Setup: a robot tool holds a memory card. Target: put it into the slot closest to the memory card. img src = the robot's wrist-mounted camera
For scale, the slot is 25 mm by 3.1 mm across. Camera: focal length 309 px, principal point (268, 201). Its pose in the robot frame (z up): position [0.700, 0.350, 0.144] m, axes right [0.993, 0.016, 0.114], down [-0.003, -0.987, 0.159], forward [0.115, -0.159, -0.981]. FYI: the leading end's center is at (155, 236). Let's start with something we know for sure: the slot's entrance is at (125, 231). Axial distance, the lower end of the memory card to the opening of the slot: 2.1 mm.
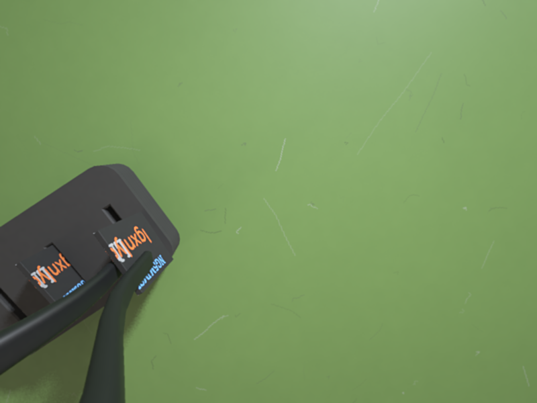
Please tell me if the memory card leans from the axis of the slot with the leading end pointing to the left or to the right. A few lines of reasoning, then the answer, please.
Leading end at (155, 236)
30 mm back along its center line: (121, 261)
If it were straight, that would be at (132, 262)
The difference has a component of 11.8 px to the left
At about 3.26 px/mm, that's 11.8 / 3.26 = 3.6 mm
Its tail end leans asin(3.6 / 30) = 7° that way, so its leading end points to the right
=> right
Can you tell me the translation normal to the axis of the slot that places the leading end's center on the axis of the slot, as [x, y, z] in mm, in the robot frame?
[-12.5, 1.7, 0.0]
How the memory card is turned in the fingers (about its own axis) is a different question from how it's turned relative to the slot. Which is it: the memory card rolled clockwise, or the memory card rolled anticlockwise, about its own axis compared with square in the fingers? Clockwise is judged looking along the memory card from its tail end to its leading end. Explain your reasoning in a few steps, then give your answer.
Across its leading end, its midline runs from (138, 212) to (171, 260)
Square in the fingers, that would run from (152, 208) to (158, 264)
So it's rolled about 29° anticlockwise
=> anticlockwise
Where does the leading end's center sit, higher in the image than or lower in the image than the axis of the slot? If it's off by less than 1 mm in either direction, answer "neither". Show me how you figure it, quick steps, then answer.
Leading end at (155, 236), slot at (125, 231)
Gap along the axis ≈ 2.1 mm
Pushed straight in, it lands at (156, 235)
Its miss has a component of 4.4 px toward the bottom of the picture
Scale that way ≈ 2.31 px/mm
Offset = 4.4 / 2.31 = 1.9 mm
=> lower
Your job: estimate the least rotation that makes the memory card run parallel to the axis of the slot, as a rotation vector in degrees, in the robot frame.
[0, 7, 0]
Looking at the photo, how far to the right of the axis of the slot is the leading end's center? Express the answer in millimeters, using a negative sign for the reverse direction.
12.4
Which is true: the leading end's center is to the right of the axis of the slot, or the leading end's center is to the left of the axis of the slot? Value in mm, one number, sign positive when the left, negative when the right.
-12.4
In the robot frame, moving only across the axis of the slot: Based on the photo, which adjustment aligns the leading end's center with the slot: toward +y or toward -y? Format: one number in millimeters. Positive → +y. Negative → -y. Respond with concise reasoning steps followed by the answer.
Move to the right ≈ -12.4 mm, along [1.00, 0.02, 0.00]
Move toward the bottom of the picture ≈ -1.9 mm, along [0.02, -1.00, 0.00]
y: -12.4 × 0.02 + -1.9 × -1.0 = 1.7 mm
=> 1.7
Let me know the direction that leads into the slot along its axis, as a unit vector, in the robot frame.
[0.00, 0.00, -1.00]
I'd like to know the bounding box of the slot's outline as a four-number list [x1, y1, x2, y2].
[103, 205, 147, 257]
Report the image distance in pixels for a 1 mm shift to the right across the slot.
2.5
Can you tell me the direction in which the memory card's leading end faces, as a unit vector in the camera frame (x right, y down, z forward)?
[0.01, -0.15, 0.99]
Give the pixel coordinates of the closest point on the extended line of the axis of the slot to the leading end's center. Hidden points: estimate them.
(124, 233)
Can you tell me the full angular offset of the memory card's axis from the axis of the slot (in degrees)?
7°
